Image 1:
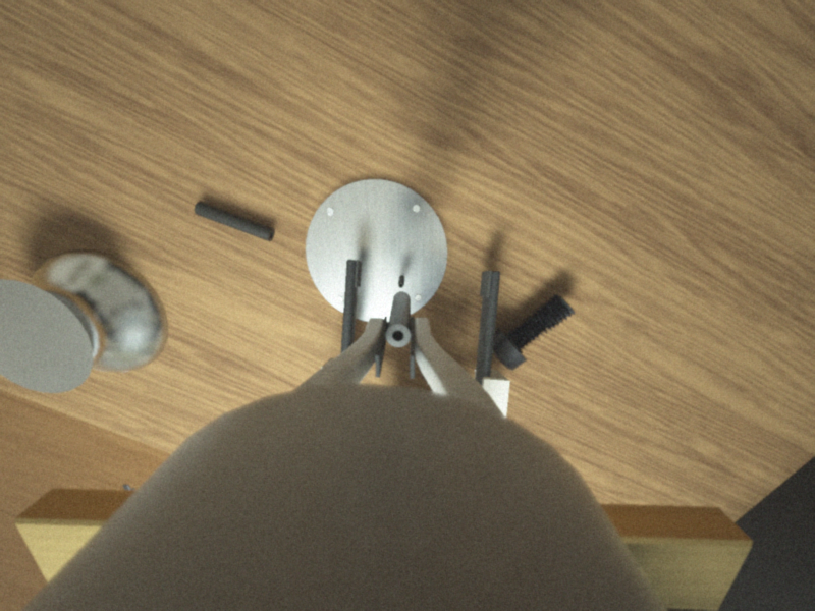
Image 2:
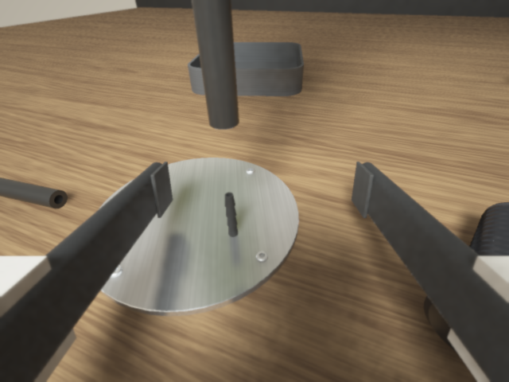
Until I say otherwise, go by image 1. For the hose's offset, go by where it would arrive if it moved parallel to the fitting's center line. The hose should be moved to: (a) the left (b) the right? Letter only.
a
